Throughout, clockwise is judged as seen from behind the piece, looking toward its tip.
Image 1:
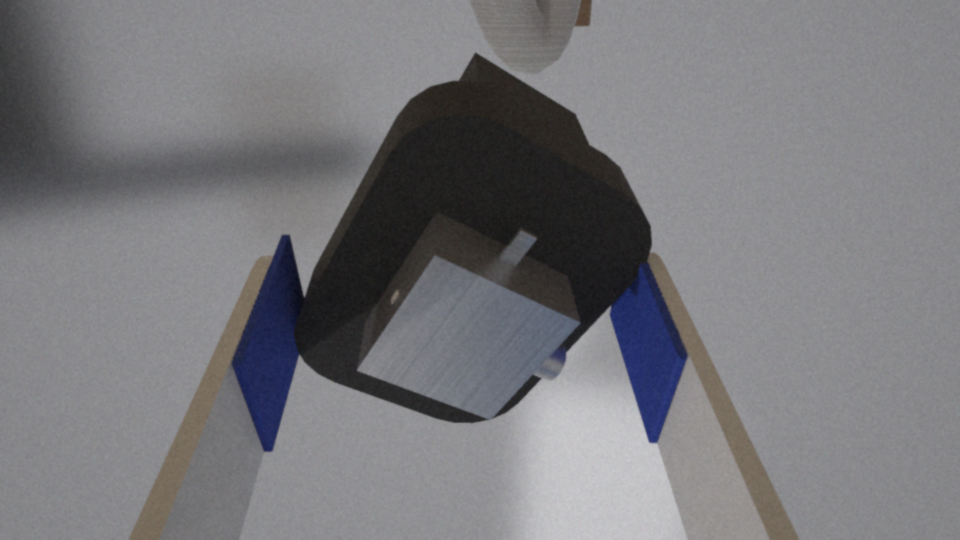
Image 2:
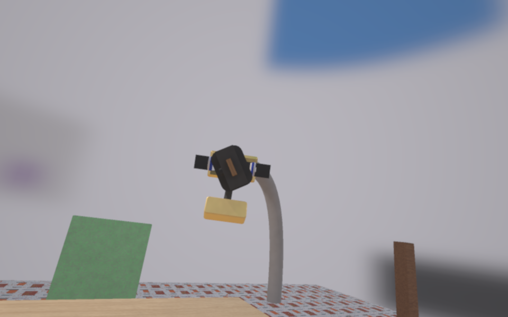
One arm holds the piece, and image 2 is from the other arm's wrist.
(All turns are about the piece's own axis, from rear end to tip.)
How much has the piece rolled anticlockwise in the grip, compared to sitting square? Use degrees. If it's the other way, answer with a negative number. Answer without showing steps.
-30
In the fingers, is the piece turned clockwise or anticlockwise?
clockwise
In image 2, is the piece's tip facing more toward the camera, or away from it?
toward
